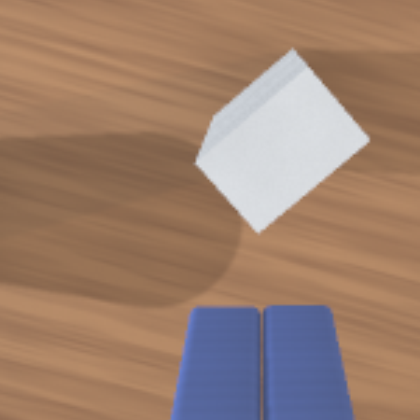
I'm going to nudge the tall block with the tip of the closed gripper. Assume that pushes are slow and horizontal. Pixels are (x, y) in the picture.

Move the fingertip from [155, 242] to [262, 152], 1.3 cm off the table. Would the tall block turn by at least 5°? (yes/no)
yes
